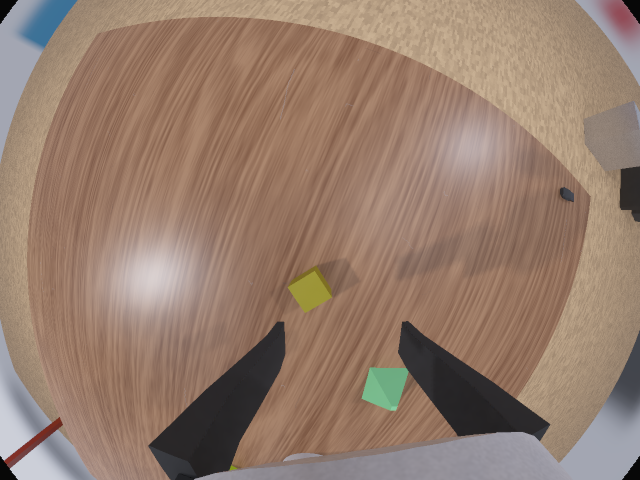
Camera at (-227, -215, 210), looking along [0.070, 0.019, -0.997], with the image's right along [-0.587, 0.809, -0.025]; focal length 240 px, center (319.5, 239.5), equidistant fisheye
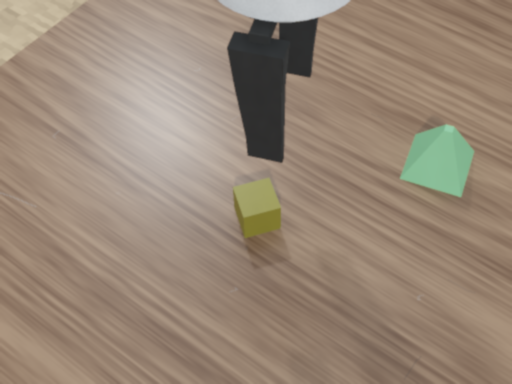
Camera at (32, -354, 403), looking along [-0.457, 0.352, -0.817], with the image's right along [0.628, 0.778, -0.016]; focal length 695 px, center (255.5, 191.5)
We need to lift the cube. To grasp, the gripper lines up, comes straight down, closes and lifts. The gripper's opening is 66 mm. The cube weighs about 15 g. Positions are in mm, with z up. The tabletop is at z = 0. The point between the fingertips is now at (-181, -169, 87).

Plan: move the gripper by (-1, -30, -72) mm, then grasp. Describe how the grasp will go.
It's held firmly, and lifts cleanly.

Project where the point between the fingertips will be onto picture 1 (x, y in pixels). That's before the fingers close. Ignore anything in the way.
(310, 279)

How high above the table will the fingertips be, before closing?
15 mm
